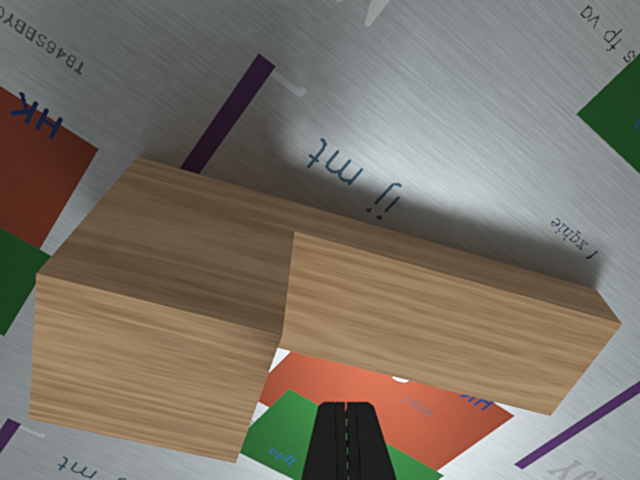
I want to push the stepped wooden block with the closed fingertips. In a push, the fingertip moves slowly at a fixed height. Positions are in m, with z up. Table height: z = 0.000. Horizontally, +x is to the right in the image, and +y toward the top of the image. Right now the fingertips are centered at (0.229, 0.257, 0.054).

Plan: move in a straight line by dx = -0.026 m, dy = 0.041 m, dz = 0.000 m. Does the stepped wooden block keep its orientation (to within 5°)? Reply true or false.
false

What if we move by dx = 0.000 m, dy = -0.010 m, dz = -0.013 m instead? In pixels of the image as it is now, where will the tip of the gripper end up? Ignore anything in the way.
(341, 393)

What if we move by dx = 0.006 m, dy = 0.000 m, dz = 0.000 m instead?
(371, 408)

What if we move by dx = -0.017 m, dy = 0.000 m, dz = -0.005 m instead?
(275, 392)

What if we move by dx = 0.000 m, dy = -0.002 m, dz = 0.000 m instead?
(344, 413)

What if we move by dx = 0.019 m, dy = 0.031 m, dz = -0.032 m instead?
(419, 227)

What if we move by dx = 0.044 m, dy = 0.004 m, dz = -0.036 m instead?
(496, 302)

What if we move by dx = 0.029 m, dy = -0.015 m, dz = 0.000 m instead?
(463, 450)
